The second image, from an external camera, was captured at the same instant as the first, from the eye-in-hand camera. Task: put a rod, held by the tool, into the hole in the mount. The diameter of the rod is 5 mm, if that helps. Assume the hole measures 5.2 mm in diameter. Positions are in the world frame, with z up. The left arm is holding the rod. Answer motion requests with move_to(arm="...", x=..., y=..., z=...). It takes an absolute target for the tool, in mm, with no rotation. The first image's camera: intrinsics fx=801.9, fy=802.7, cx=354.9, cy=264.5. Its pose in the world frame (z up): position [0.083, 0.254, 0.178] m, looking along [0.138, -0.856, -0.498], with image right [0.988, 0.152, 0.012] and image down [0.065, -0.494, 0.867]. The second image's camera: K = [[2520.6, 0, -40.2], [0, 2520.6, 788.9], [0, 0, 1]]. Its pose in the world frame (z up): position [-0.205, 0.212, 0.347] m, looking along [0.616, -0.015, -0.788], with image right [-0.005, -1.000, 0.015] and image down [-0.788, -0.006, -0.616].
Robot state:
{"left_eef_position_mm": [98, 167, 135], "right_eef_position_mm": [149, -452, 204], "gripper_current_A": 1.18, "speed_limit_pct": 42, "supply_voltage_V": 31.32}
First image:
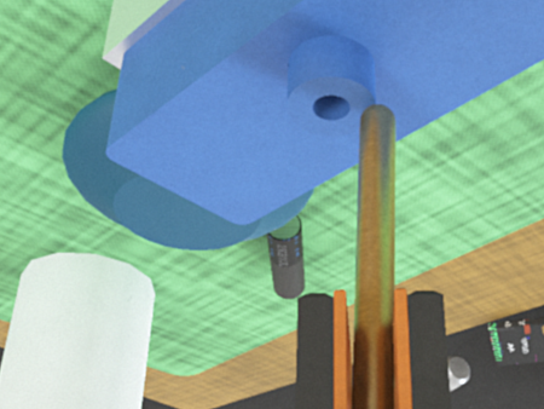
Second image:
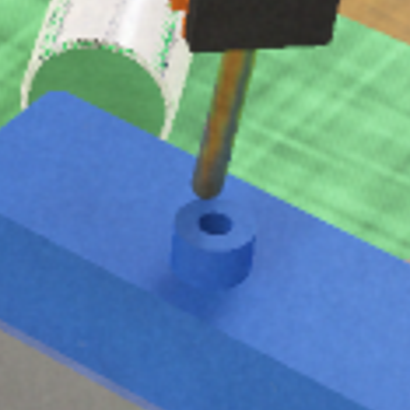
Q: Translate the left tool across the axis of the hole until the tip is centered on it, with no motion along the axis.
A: move_to(arm="left", x=92, y=166, z=135)
